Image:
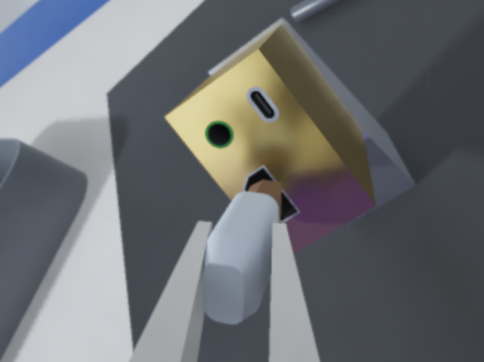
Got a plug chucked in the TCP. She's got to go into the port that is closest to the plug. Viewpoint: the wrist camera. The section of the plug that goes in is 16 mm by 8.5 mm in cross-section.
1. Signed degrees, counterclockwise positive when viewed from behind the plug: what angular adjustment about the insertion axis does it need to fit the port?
+38
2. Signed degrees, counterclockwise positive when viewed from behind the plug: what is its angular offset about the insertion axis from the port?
-38
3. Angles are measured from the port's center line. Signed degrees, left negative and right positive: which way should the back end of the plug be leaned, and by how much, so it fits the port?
+6°
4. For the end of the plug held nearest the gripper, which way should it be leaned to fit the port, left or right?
right
